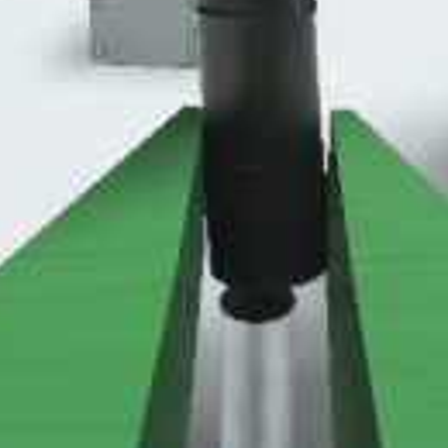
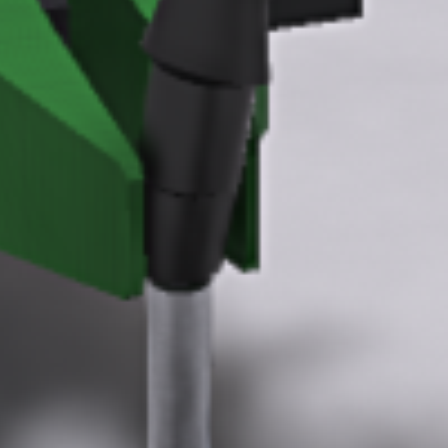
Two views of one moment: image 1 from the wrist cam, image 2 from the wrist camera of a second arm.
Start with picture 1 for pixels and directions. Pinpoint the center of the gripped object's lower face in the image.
(270, 266)

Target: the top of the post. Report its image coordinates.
(257, 300)

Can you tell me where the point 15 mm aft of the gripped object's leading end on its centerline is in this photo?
(261, 112)

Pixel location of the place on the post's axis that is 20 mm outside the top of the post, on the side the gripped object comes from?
(258, 106)

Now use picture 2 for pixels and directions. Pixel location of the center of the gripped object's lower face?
(173, 255)

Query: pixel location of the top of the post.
(181, 277)

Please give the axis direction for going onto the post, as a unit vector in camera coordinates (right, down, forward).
[-0.06, 0.96, 0.27]

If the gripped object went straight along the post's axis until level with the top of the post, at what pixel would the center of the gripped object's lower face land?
(172, 281)

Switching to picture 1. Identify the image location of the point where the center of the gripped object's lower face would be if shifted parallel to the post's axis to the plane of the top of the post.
(270, 297)

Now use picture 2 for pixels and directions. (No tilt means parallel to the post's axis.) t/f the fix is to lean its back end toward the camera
false

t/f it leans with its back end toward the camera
true

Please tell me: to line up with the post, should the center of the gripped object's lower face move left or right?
right

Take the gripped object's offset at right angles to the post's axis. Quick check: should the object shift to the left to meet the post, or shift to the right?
It should shift to the right.

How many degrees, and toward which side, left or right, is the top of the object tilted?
7 degrees, right

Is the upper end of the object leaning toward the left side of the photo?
No

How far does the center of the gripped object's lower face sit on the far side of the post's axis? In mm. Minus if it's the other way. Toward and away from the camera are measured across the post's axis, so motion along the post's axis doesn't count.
-1

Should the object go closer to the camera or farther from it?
Farther
